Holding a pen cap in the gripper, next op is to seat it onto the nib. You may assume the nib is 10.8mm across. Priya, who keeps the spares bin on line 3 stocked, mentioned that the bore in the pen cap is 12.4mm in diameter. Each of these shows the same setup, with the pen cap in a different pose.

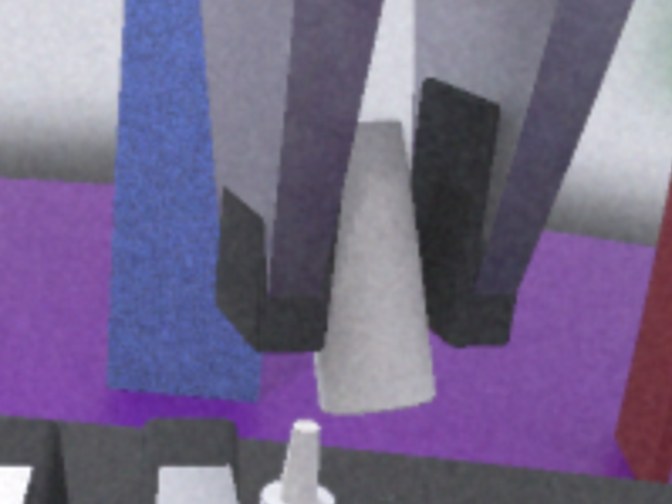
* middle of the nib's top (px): [306, 426]
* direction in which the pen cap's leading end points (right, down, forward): [0.14, 0.96, 0.23]
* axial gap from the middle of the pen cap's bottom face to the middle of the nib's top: 3 mm

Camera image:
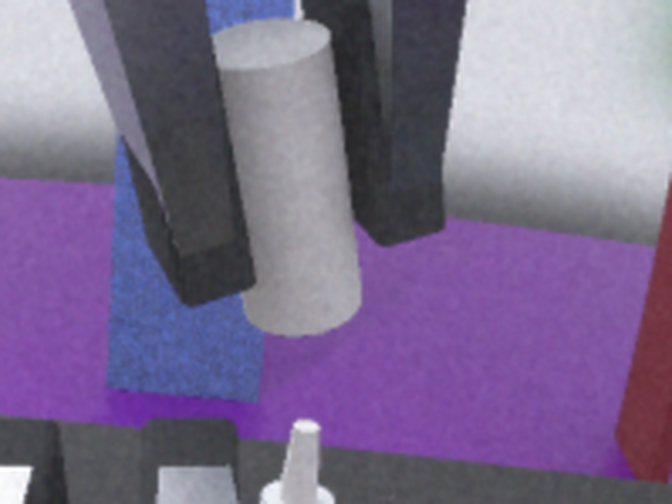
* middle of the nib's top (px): [306, 426]
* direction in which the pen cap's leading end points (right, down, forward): [0.17, 0.70, 0.69]
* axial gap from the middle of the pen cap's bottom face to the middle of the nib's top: 15 mm

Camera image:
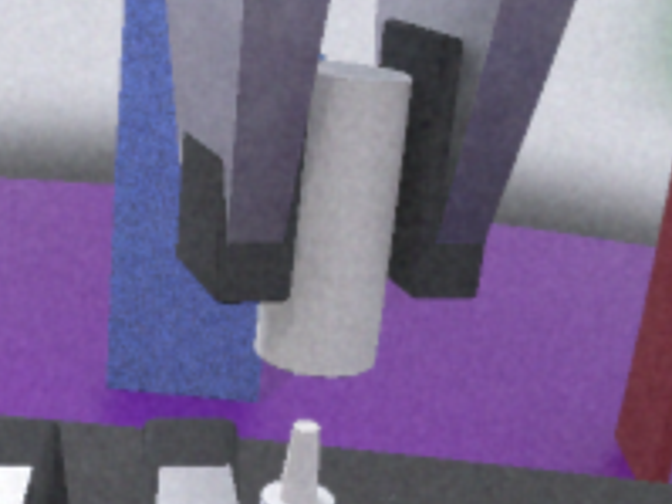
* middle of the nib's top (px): [306, 426]
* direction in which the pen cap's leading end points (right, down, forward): [-0.07, 0.86, 0.50]
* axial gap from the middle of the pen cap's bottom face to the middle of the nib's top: 10 mm

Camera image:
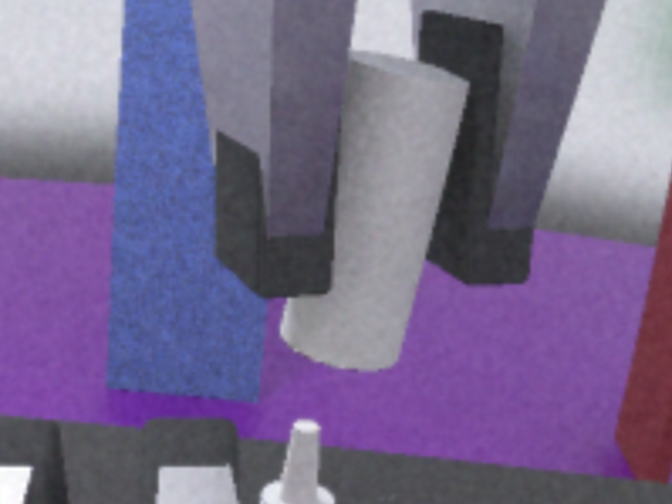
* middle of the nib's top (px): [306, 426]
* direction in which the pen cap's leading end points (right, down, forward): [-0.17, 0.83, 0.52]
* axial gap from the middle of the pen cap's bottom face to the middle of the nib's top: 12 mm

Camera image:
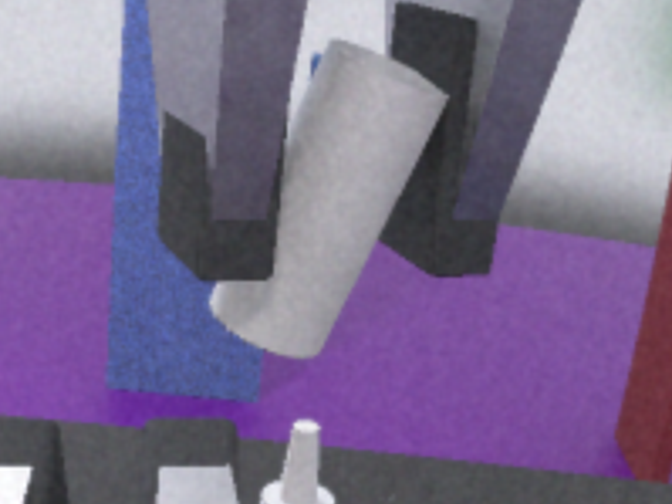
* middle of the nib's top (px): [306, 426]
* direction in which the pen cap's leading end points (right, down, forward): [-0.38, 0.76, 0.53]
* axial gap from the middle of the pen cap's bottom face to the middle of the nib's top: 13 mm
